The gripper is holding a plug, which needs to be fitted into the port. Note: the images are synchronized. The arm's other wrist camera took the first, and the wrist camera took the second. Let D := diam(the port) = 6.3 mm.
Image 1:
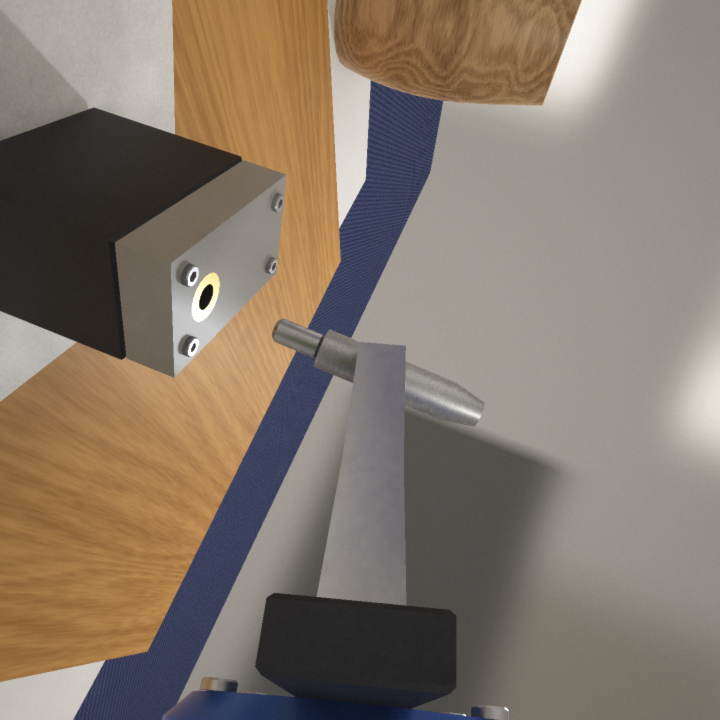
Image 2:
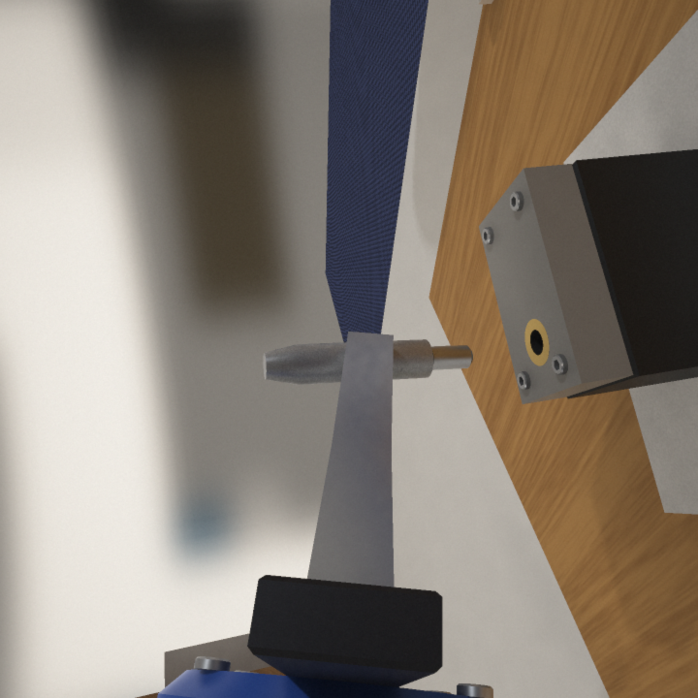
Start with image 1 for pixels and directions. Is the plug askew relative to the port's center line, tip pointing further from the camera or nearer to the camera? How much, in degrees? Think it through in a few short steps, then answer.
If it were straight, the plug would be seen about 73° from end-on
It's seen about 80° from end-on
Its back end leans 80 - 73 = 7° further from the camera, so its tip points nearer to the camera
Final answer: 7° nearer

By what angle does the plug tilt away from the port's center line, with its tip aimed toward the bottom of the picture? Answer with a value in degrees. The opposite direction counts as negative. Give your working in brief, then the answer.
Tip at (275, 328)
30 mm back along its center line: (402, 381)
If it were straight, that would be at (404, 377)
The difference has a component of 5.3 px toward the bottom of the picture
At about 4.67 px/mm, that's 5.3 / 4.67 = 1.1 mm
Its back end leans asin(1.1 / 30) = 2° that way, so its tip points toward the top of the picture
Final answer: -2

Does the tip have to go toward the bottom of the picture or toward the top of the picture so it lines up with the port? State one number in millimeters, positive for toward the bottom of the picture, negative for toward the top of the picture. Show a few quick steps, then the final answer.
Tip at (275, 328), port at (206, 297)
Gap along the axis ≈ 17.7 mm
Pushed straight in, it lands at (203, 301)
Its miss has a component of 4.7 px toward the bottom of the picture
Scale that way ≈ 4.48 px/mm
Offset = 4.7 / 4.48 = 1.0 mm
Final answer: -1.0

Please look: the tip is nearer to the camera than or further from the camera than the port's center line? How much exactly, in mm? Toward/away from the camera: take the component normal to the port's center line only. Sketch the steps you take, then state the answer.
Image 1: tip at (275, 328), port at (206, 297)
Image 2: tip at (469, 356), port at (536, 342)
Let g be the gap along the axis, d the offset away from image 1's camera, and s the offset downward in image 1
s ≈ 1.1 mm
In image 1 it looks 15.9 mm out along the axis: 0.91 g + 0.41 d = 15.9
In image 2 it looks 1.0 mm across the axis (down is positive): -0.87 d + 0.49 s = 1.0
Solving: g = 17.7 mm, d = -0.5 mm
Final answer: 0.5 mm nearer

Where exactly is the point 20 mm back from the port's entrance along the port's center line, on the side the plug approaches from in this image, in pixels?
(287, 327)

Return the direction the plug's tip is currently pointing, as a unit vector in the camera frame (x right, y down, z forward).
[-0.92, -0.39, 0.02]

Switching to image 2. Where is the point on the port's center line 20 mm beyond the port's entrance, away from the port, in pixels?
(458, 354)

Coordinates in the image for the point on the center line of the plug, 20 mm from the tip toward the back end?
(388, 360)

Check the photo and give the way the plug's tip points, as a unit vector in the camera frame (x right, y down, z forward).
[0.97, -0.04, 0.25]

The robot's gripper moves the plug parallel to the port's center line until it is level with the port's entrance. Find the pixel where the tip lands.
(538, 346)
